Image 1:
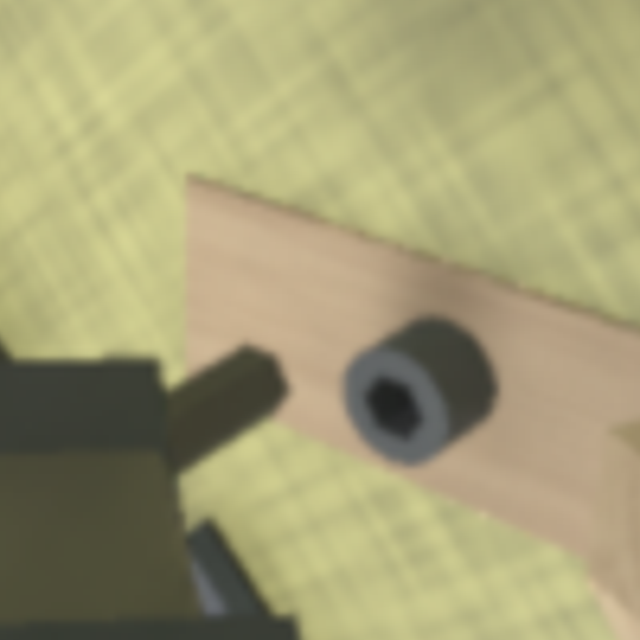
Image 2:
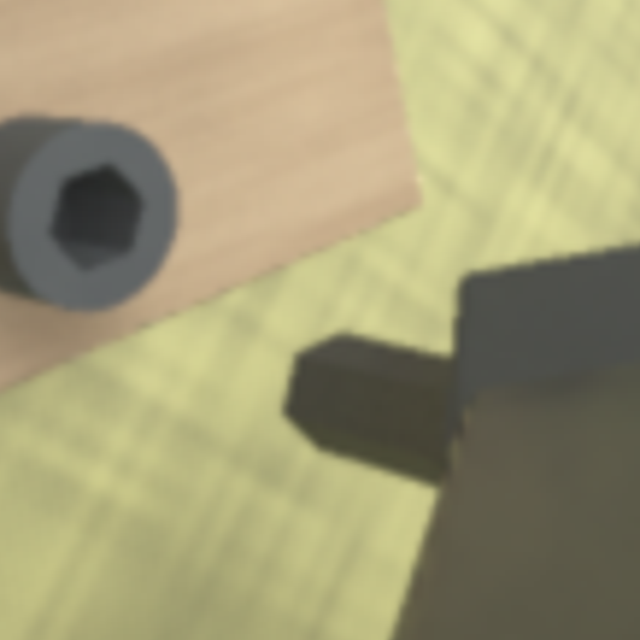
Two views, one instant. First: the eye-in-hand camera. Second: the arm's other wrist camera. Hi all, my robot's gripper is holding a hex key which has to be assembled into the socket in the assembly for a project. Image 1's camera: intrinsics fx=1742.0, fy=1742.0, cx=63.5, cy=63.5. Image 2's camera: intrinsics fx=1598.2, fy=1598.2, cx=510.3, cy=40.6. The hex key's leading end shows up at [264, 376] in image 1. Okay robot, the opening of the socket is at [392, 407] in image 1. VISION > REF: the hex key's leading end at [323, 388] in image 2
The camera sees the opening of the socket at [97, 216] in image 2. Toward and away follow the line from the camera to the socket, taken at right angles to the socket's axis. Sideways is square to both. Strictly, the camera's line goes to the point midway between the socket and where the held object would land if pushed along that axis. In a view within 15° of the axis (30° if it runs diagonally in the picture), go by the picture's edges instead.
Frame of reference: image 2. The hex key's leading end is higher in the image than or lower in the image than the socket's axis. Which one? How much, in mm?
Lower, 9.0 mm
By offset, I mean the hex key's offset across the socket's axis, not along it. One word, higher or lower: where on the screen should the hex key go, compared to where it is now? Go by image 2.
higher
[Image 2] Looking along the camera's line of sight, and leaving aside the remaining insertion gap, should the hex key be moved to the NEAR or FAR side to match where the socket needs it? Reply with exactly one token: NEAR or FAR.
NEAR
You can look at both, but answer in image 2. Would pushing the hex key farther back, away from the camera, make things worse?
Yes
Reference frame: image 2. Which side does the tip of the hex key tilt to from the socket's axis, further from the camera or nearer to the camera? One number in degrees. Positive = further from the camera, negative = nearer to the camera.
1
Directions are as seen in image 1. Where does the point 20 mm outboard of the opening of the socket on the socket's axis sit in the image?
[293, 473]
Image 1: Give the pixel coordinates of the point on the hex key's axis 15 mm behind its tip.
[178, 429]
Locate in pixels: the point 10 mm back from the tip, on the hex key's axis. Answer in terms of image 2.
[411, 412]
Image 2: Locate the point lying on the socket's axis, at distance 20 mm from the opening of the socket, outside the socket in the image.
[241, 241]
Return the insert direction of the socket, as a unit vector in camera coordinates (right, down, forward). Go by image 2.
[-0.70, -0.01, 0.71]
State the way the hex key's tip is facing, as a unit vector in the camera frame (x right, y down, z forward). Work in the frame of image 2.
[-0.70, -0.01, 0.72]
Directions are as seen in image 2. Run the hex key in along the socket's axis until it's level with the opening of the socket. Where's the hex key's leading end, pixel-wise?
[161, 344]
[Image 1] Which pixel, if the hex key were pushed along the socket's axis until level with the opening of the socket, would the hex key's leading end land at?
[375, 309]
